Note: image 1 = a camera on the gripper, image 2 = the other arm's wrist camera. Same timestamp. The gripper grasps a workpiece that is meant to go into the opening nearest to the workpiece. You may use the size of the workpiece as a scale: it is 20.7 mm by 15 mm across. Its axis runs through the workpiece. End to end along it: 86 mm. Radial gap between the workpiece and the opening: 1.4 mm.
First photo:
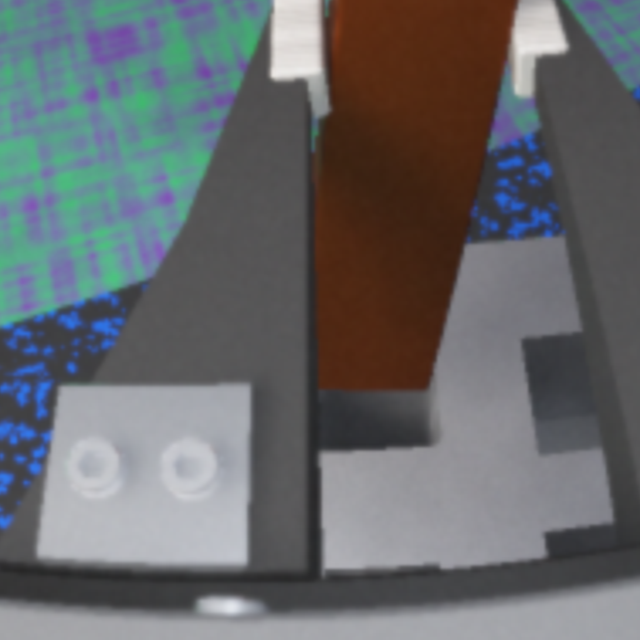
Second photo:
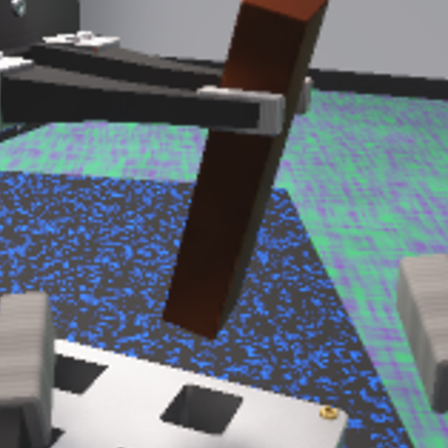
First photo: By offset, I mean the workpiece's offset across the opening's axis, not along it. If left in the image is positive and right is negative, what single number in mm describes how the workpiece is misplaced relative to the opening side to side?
+1.8 mm
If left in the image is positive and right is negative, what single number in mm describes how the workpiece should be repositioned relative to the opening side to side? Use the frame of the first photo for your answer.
-1.8 mm
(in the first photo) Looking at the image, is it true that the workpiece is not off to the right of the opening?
Yes
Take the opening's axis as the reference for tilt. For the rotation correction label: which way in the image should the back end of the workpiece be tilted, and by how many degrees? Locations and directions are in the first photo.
Left, 9°
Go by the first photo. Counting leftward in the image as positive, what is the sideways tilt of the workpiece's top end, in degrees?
-9°
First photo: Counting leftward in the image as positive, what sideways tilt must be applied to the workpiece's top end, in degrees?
9°
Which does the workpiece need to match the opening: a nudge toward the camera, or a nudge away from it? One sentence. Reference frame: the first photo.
It needs a nudge away from the camera.
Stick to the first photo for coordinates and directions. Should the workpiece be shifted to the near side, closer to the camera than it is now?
No
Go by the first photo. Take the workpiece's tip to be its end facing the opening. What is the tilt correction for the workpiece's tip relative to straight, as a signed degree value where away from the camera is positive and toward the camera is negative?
+10°
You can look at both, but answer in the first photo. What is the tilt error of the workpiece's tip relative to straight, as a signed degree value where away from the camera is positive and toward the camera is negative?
-10°
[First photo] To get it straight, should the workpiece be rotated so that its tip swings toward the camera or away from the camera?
Away from the camera
